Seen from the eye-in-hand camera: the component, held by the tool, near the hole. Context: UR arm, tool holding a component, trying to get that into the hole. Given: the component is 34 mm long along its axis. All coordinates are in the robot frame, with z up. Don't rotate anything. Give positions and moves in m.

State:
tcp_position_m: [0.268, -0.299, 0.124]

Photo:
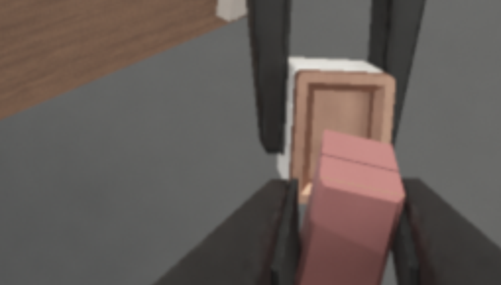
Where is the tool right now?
[0.268, -0.299, 0.124]
